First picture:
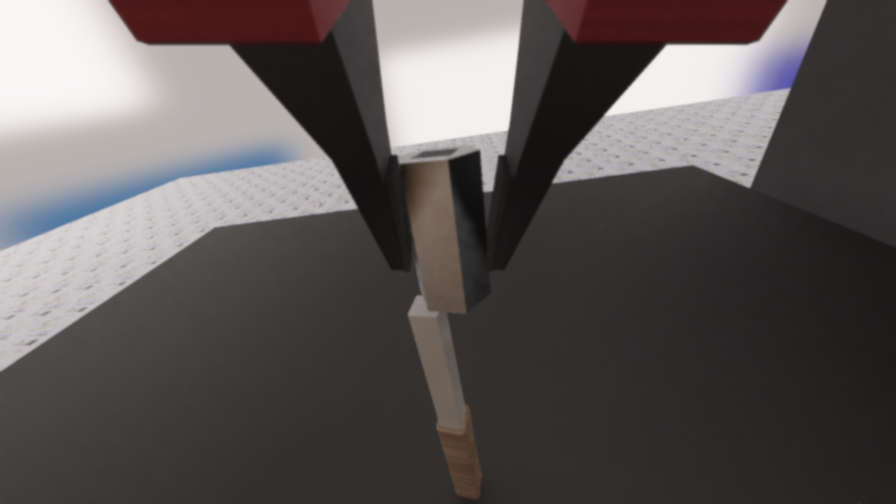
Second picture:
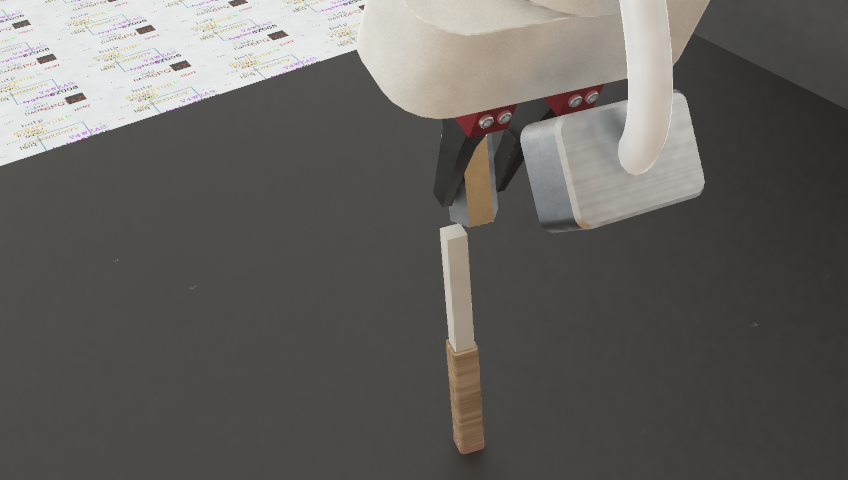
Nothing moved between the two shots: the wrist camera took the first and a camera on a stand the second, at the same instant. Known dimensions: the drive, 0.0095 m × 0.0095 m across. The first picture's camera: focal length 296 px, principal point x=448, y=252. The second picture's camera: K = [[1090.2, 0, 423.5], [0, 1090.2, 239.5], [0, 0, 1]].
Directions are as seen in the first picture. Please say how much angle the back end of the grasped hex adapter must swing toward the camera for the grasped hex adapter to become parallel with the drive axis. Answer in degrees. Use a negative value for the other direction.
5
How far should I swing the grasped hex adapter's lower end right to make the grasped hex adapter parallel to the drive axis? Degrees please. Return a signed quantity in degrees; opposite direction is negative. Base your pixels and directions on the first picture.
2
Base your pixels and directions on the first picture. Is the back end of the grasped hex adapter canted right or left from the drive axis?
Right
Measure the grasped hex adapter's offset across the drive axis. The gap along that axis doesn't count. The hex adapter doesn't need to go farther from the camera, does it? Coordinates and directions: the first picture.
Yes, it does.
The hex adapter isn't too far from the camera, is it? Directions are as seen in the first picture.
No, it isn't.
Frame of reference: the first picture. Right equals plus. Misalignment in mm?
9.3 mm
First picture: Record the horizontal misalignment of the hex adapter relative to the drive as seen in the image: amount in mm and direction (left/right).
9.3 mm right
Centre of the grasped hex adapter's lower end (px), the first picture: x=454, y=292
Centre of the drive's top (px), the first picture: x=426, y=305
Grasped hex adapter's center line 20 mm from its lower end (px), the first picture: x=446, y=231
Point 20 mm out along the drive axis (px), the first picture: x=413, y=252
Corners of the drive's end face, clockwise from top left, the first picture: x=416, y=295, x=444, y=296, x=436, y=317, x=407, y=315
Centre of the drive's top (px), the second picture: x=453, y=231
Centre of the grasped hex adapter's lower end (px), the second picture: x=474, y=215
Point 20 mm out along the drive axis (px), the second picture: x=450, y=192
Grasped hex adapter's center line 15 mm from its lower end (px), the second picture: x=471, y=184
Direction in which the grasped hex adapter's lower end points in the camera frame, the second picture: [0.11, 0.85, 0.52]
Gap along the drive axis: 5.5 mm
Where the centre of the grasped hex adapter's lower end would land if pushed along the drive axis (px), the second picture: x=474, y=225
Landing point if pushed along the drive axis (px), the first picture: x=457, y=306
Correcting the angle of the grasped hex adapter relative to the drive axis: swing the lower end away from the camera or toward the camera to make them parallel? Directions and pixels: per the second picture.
Away
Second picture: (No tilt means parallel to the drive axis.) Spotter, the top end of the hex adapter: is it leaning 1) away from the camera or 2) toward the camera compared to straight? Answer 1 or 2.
1
